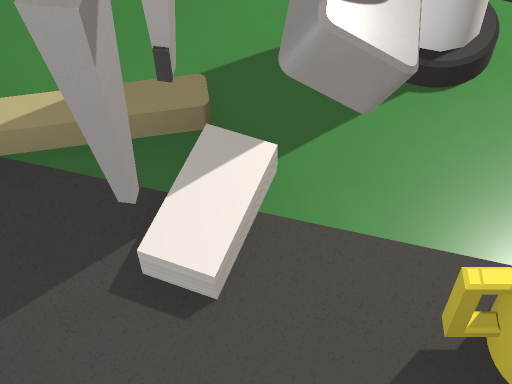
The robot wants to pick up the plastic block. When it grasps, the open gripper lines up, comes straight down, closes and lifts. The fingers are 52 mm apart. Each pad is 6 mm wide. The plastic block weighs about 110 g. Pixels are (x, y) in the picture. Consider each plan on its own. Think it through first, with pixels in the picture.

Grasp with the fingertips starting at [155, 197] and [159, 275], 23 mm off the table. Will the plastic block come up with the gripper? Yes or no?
Way in: clear.
The fingers overlap it by 3 mm from their tips.
They meet a corner or a slope.
That's too steep for friction to hold.
Answer: No

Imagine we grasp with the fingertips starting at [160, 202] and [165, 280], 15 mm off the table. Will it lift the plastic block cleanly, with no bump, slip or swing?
Way in: clear.
The fingers overlap it by 11 mm from their tips.
They meet a corner or a slope.
That's too steep for friction to hold.
Answer: No.
